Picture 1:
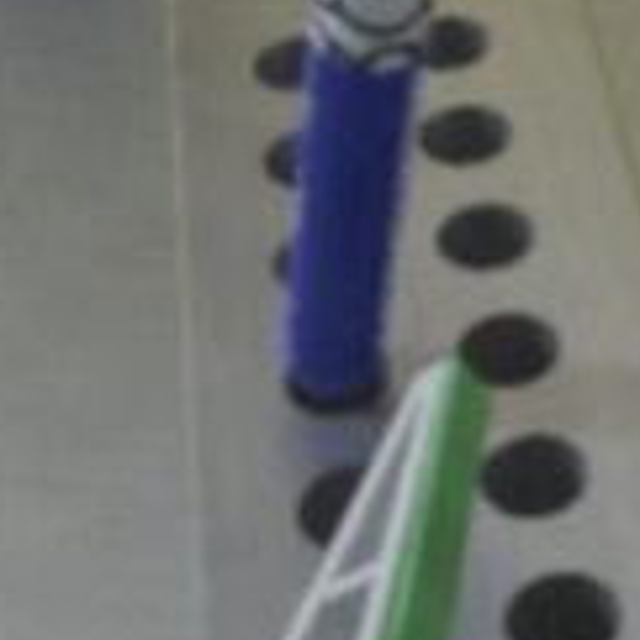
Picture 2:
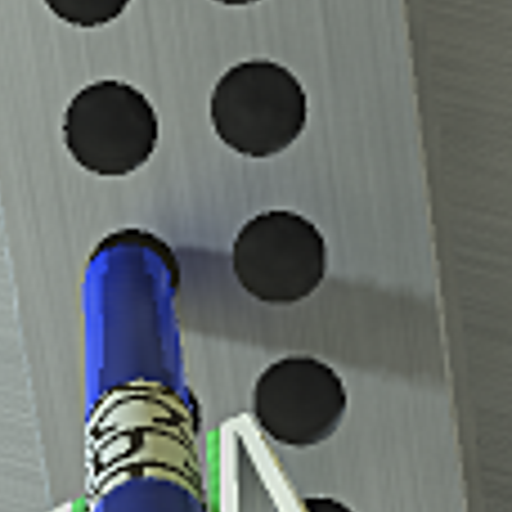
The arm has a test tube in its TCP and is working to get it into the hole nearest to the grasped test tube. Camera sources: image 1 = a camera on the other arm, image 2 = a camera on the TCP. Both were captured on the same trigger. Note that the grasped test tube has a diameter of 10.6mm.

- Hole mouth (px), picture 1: (337, 377)
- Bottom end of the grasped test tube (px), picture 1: (332, 357)
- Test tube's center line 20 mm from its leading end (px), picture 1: (346, 234)
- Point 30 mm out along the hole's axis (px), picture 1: (301, 168)
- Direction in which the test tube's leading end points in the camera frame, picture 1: [-0.21, 0.69, 0.69]
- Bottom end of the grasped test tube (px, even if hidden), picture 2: (127, 284)
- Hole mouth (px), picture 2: (133, 275)
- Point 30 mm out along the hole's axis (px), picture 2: (87, 329)
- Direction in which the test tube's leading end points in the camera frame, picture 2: [-0.04, -0.34, 0.94]
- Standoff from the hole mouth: 3.5 mm
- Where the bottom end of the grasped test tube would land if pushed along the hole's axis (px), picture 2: (132, 278)
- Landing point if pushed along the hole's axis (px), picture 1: (336, 379)
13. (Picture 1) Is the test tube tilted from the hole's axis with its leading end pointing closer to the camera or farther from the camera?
Farther
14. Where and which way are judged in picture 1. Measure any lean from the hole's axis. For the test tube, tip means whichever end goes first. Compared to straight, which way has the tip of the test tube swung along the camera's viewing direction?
Away from the camera
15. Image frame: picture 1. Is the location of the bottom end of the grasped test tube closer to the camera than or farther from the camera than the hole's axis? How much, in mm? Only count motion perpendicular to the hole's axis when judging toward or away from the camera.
0.3 mm closer
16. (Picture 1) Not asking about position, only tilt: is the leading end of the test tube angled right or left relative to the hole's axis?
Left
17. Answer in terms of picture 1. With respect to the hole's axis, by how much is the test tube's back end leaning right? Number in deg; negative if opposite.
10
